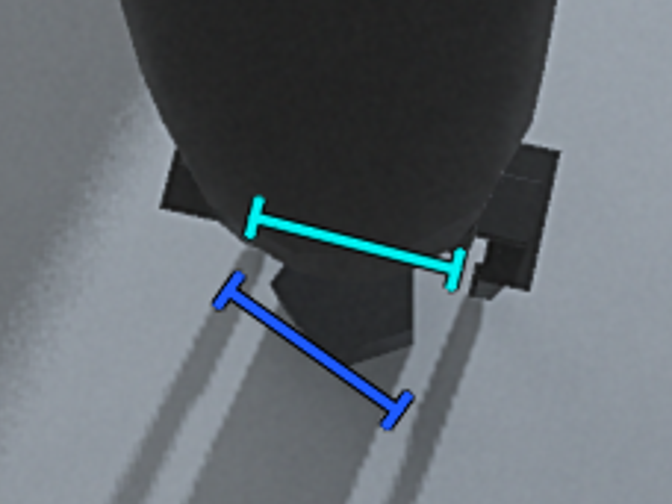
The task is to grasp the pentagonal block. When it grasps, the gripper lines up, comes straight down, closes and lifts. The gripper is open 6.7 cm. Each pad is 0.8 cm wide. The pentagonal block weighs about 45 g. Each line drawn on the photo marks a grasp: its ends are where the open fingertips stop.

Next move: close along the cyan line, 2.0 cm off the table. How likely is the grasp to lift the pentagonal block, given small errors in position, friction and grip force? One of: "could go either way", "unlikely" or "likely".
likely
